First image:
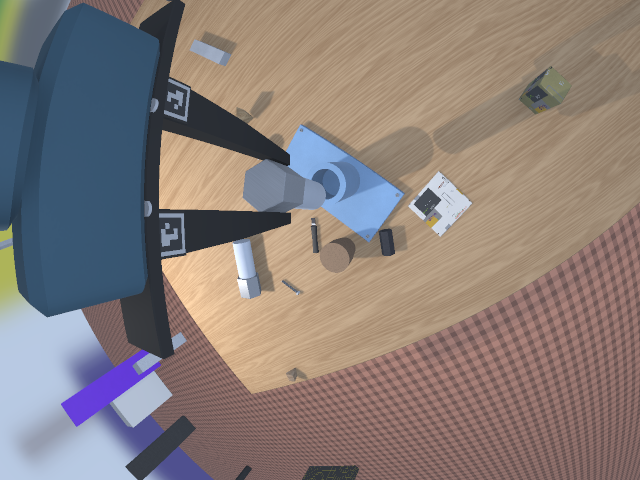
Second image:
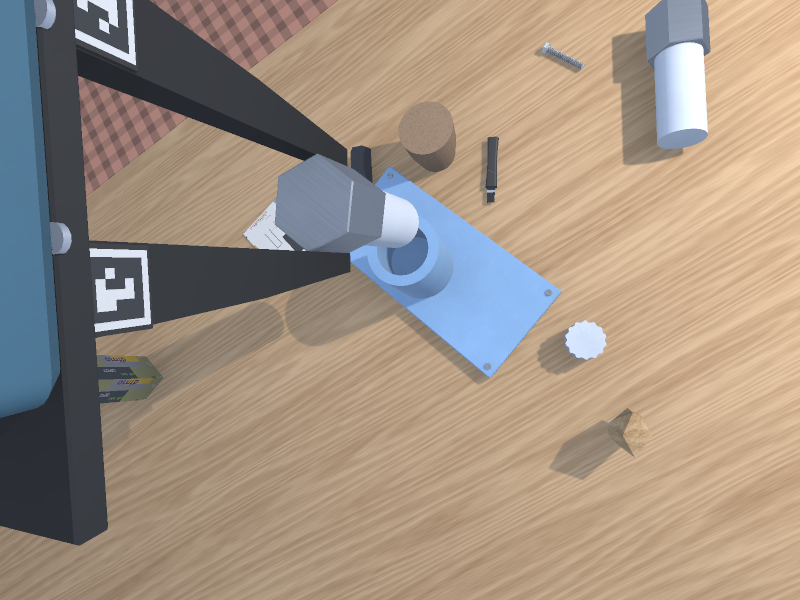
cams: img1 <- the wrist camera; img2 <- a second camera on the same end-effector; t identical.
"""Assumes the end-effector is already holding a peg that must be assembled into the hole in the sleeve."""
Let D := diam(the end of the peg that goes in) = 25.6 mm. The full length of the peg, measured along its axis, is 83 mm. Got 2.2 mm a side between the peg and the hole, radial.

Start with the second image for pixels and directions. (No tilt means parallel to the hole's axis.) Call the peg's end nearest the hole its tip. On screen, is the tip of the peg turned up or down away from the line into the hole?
up
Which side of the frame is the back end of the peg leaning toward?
Left
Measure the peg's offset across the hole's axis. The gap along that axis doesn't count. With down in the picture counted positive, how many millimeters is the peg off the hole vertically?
-7 mm
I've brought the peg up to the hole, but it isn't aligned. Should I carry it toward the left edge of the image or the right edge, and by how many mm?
The left edge, 3 mm
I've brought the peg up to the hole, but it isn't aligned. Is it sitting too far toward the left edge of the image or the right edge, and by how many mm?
The right edge, 3 mm
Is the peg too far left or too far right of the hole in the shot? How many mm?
Right, 3 mm
